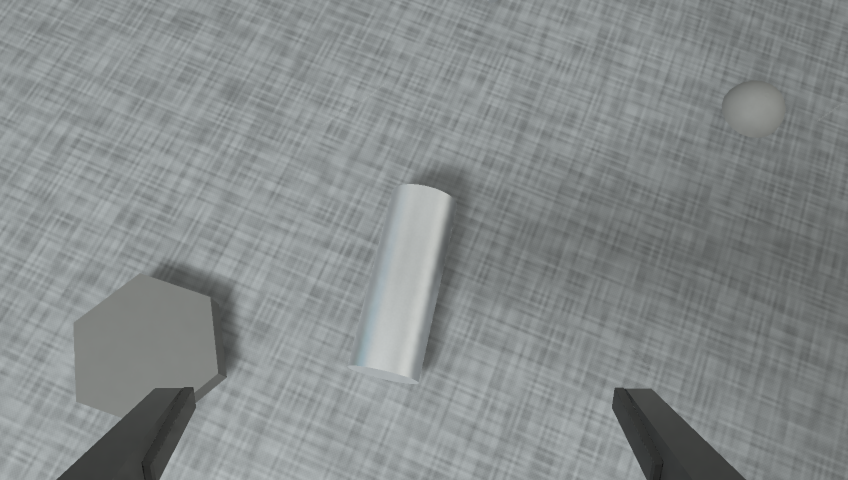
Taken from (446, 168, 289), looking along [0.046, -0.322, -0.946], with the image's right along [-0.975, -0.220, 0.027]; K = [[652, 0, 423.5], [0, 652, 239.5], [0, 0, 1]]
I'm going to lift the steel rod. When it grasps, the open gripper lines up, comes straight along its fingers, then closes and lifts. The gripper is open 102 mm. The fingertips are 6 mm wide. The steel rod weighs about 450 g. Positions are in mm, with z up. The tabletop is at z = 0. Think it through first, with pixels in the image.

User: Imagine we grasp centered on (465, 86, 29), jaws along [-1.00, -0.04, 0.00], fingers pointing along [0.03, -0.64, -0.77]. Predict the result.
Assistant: Open fingertips: (286, 229) and (526, 273)
Their height above the table: 29 mm
Way in: clear.
The fingers overlap it by 4 mm from their tips.
They meet a corner or a slope.
That's too steep for friction to hold.
Answer: It slips out of the fingers as they lift.
